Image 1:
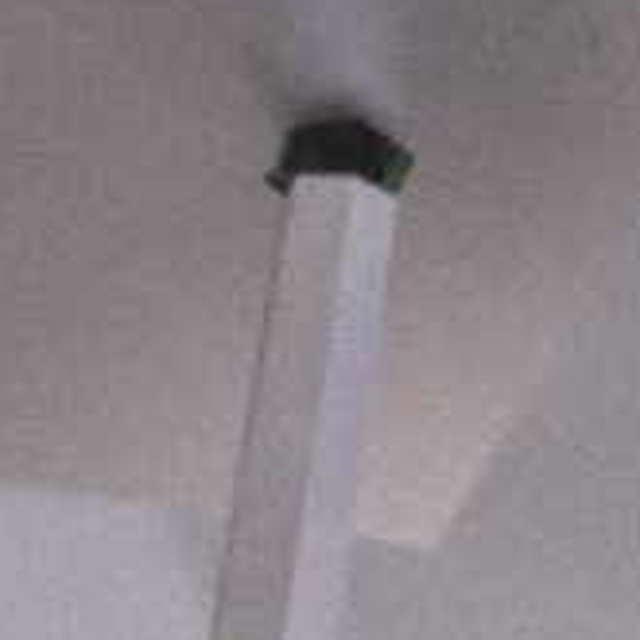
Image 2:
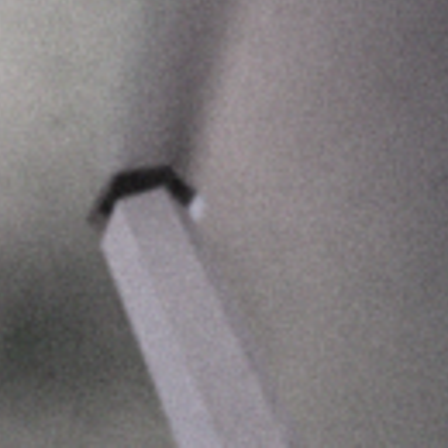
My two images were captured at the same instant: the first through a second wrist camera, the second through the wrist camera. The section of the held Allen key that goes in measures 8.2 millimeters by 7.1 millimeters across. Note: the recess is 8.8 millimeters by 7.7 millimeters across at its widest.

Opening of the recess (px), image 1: (338, 168)
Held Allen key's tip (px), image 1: (340, 193)
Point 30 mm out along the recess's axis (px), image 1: (334, 557)
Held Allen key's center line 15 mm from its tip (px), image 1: (308, 404)
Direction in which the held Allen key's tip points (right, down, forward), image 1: [0.13, -0.85, 0.50]
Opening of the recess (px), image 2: (147, 209)
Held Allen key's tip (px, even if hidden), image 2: (146, 227)
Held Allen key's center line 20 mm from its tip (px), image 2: (198, 345)
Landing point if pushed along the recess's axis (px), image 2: (145, 209)
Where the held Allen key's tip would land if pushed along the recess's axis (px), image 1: (341, 168)

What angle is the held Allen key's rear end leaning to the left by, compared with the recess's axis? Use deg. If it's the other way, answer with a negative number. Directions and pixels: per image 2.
-10

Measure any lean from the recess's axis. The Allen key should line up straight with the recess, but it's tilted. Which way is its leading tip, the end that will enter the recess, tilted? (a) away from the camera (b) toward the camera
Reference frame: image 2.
a

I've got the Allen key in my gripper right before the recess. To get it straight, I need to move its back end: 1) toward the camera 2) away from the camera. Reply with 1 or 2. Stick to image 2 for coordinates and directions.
2

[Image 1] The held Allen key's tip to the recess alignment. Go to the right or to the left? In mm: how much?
0 mm

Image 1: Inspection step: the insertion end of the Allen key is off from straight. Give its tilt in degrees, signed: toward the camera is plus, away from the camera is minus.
16°

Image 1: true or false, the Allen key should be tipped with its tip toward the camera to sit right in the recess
false
